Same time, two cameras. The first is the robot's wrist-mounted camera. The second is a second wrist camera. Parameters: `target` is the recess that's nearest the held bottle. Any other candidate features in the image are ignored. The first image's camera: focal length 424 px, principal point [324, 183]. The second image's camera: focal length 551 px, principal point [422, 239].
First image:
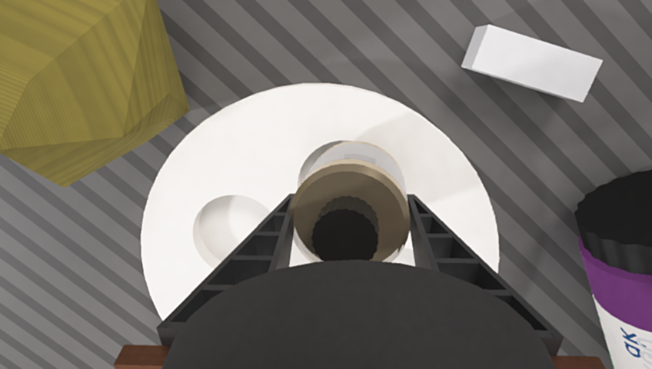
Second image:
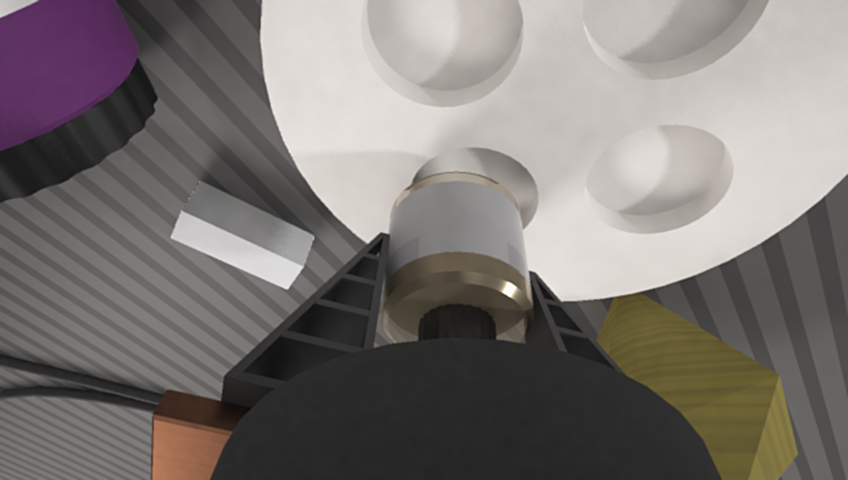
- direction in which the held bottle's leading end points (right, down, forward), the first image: [0.14, -0.29, 0.95]
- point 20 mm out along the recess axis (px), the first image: [344, 202]
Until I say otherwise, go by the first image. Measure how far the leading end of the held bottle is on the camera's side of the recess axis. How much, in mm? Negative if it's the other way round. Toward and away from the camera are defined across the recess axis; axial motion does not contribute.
+1.9
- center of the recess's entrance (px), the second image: [473, 200]
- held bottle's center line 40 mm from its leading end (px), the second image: [456, 325]
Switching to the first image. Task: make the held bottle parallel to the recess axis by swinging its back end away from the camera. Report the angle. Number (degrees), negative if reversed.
+0.5
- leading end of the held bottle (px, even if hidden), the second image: [454, 217]
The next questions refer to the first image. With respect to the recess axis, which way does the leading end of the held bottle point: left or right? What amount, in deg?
right, 4.9°
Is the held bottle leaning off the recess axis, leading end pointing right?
yes
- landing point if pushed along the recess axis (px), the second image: [456, 201]
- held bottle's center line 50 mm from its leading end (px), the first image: [345, 236]
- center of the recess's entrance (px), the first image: [344, 186]
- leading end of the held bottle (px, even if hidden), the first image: [356, 187]
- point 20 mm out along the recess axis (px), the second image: [470, 245]
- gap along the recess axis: 7.7 mm
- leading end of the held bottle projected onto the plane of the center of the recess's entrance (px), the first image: [355, 182]
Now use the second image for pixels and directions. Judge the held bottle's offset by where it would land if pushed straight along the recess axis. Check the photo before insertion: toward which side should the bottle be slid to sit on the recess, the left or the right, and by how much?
The right, 5.2 mm
